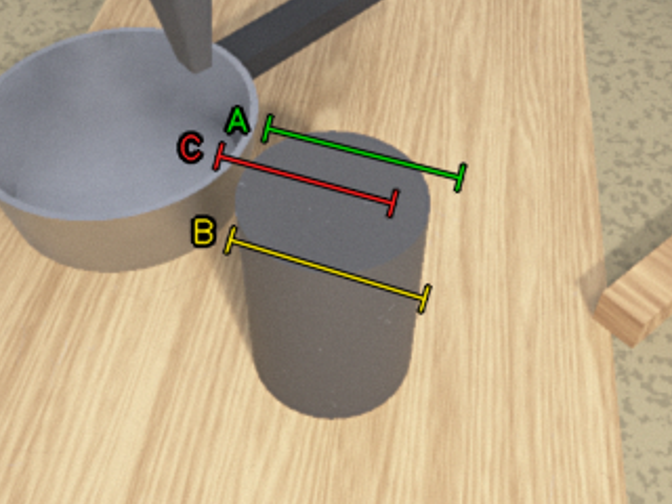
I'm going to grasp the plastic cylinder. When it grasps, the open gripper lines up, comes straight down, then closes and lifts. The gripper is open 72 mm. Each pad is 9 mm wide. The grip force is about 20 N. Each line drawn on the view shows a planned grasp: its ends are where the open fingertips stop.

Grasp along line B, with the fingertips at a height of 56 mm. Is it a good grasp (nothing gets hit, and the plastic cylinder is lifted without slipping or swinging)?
Yes.
